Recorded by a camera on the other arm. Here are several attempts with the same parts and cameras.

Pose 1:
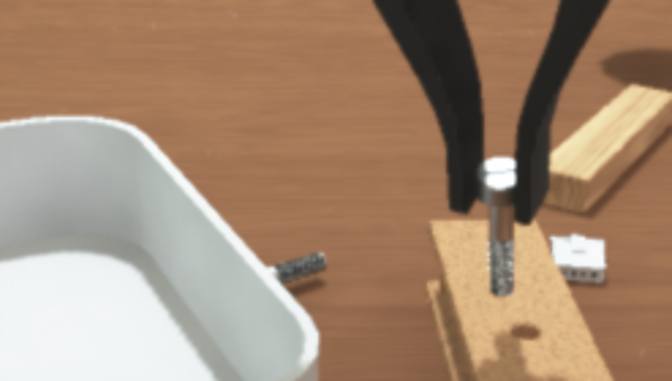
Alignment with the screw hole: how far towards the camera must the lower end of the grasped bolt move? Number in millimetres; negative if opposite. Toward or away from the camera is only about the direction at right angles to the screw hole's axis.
0.5
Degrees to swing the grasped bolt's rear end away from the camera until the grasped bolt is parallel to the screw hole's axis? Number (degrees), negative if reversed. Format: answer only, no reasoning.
12
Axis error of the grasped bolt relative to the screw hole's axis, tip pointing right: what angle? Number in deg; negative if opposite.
4
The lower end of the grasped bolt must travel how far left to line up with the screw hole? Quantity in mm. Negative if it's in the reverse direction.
-6.6
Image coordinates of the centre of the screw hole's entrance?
(526, 330)
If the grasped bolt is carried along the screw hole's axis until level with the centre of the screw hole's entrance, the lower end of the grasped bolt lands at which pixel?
(498, 327)
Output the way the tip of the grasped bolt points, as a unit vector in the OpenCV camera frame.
[0.05, 0.72, 0.69]

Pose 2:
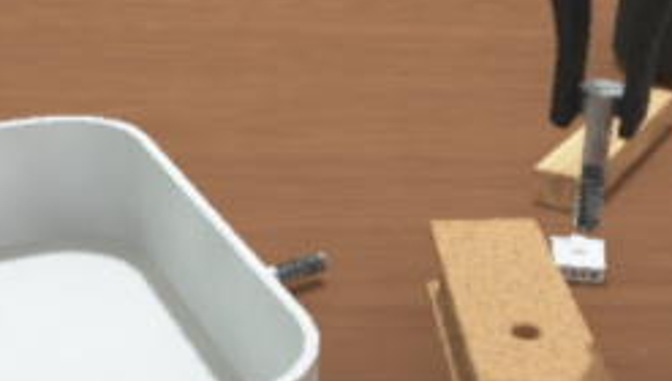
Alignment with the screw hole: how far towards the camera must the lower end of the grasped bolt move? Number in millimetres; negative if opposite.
6.6
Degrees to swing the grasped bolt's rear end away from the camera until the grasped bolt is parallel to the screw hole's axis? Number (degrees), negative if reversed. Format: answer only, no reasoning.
-1
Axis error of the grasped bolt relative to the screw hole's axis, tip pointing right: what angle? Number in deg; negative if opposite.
0
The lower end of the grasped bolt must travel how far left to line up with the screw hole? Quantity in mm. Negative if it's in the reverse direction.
10.9
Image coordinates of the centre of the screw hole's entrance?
(526, 330)
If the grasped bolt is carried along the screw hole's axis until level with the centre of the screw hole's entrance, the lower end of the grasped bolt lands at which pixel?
(573, 322)
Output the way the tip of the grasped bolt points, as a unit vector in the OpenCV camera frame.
[-0.04, 0.85, 0.53]

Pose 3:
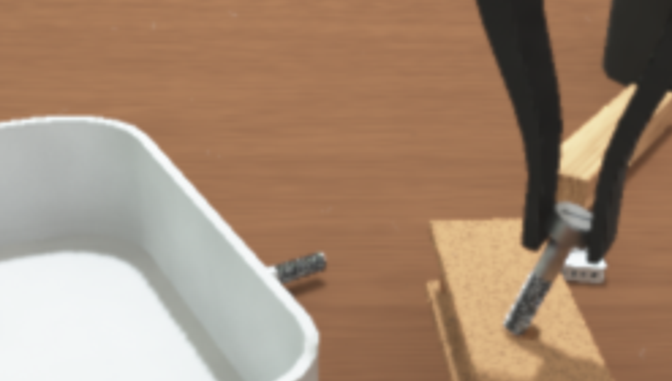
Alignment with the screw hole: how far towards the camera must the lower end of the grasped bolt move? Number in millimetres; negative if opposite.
-1.5
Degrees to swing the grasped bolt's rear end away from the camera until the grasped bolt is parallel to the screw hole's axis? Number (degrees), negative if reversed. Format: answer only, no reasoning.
2
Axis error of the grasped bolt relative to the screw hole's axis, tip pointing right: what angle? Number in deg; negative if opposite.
-20
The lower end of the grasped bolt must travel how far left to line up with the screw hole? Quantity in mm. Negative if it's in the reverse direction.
-3.0
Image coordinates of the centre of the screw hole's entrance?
(526, 330)
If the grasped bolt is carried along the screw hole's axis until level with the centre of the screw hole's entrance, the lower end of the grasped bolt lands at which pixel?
(513, 332)
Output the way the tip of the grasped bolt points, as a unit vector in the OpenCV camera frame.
[-0.38, 0.73, 0.57]
